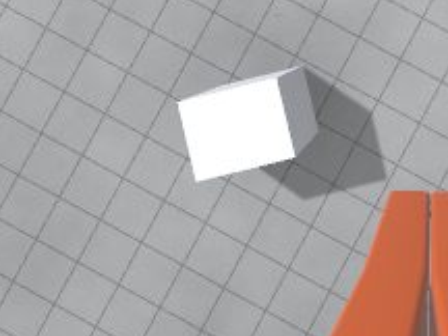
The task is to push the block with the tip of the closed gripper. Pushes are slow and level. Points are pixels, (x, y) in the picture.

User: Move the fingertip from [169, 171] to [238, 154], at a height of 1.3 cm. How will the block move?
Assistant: It slides, and turns counterclockwise by about 30° (seen from above).
